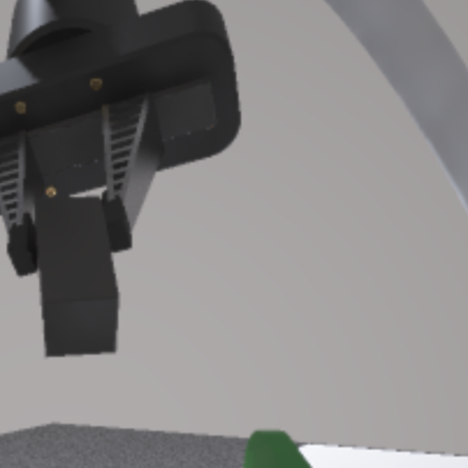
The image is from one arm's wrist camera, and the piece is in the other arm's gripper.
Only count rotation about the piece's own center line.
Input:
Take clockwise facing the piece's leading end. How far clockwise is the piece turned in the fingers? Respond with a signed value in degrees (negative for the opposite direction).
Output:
17
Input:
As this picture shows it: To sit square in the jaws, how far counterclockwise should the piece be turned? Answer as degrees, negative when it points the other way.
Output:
17
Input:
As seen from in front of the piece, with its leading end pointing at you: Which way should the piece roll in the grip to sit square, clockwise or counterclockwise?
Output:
Counterclockwise
